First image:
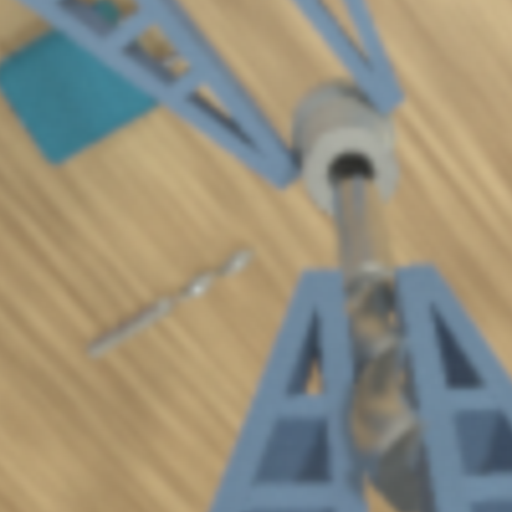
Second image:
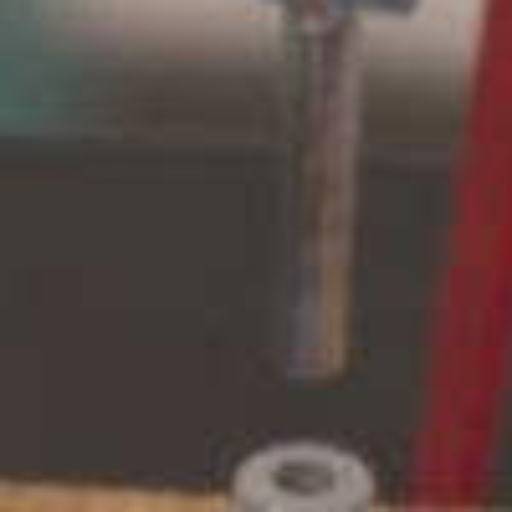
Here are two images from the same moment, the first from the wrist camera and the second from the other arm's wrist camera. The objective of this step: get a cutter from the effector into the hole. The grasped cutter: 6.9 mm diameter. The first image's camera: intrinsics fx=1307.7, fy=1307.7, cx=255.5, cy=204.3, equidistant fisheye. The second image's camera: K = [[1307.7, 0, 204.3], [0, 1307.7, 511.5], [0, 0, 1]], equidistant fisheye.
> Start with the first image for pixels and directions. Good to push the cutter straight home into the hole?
Yes. It's lined up and straight, so slide it straight in.
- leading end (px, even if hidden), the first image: (356, 200)
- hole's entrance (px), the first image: (351, 174)
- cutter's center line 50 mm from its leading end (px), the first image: (380, 357)
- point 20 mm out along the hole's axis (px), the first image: (360, 217)
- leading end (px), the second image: (308, 363)
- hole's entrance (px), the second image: (305, 477)
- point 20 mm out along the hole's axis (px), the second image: (310, 294)
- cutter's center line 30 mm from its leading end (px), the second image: (321, 56)
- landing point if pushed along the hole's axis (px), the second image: (304, 477)
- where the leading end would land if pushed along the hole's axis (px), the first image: (351, 174)
